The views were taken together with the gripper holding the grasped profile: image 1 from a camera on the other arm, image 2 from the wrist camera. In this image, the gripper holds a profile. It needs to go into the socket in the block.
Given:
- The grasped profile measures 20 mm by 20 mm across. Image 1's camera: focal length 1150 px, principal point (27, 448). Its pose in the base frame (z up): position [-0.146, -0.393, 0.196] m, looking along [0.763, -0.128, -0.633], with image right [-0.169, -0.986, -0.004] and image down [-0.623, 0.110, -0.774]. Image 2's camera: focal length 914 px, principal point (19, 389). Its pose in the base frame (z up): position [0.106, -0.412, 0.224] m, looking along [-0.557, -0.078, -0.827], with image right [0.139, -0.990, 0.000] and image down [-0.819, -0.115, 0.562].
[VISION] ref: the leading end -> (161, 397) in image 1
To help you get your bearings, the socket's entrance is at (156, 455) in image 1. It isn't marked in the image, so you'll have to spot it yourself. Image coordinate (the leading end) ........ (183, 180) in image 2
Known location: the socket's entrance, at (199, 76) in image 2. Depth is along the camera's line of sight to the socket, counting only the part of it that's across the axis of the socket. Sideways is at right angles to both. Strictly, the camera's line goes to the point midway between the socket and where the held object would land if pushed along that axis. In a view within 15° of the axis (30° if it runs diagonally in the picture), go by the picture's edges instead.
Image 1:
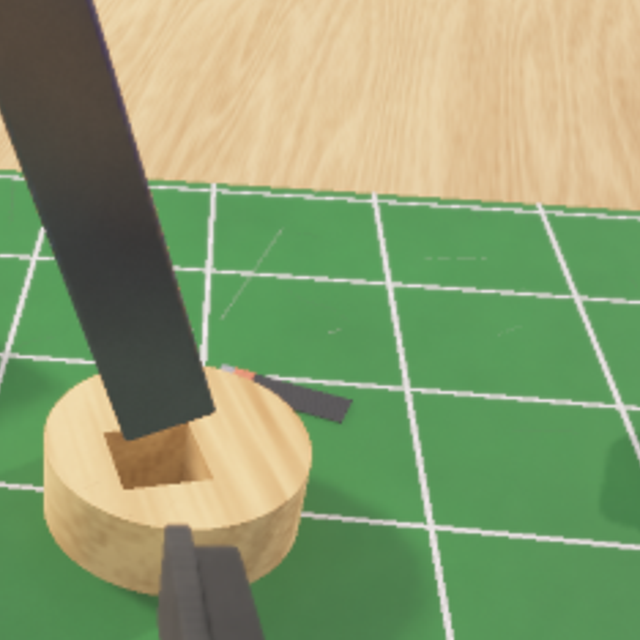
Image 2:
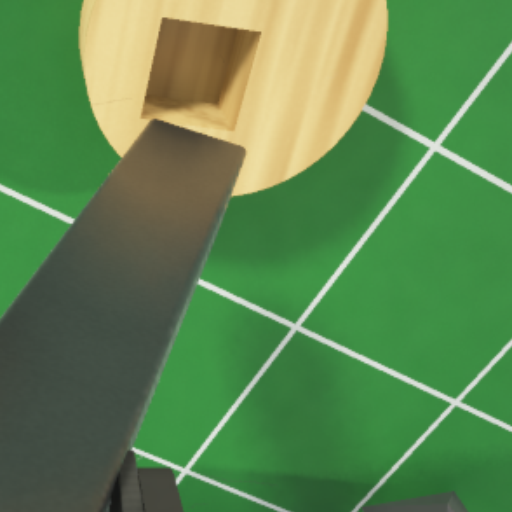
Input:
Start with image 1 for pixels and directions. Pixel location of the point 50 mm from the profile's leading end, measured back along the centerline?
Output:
(95, 203)
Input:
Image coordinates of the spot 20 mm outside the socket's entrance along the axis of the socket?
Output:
(162, 387)
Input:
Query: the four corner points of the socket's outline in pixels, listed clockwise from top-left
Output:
(102, 432), (188, 423), (214, 479), (123, 490)
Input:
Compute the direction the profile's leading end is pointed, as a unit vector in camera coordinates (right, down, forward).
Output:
[0.32, 0.69, 0.65]
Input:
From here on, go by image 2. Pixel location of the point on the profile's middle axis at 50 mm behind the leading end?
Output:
(126, 283)
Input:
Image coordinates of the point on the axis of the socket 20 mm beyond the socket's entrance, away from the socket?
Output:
(215, 104)
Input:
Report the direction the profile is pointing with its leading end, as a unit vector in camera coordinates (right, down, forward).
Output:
[0.32, -0.51, 0.80]
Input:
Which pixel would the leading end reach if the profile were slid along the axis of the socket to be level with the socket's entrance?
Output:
(165, 134)
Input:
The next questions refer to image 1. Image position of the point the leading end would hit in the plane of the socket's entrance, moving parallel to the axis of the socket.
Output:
(153, 494)
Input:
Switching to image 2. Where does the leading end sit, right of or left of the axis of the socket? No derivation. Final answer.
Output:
left
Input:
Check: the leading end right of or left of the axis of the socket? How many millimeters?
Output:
left, 12 mm
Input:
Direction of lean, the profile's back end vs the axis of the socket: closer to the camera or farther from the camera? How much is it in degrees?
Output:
closer, 11°
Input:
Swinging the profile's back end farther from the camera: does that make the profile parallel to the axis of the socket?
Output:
yes
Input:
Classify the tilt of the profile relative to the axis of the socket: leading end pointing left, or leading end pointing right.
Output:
right
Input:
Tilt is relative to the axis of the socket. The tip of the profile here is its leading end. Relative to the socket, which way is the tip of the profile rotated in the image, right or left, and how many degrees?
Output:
Right, 15 degrees
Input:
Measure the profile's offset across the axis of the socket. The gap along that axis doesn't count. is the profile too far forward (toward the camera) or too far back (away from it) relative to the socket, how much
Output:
too far back, 8 mm
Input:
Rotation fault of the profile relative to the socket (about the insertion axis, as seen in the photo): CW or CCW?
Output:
CW
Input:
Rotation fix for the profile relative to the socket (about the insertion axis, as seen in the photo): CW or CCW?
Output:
CCW
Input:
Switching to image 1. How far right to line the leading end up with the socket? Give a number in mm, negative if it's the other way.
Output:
0
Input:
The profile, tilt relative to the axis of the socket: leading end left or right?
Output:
right
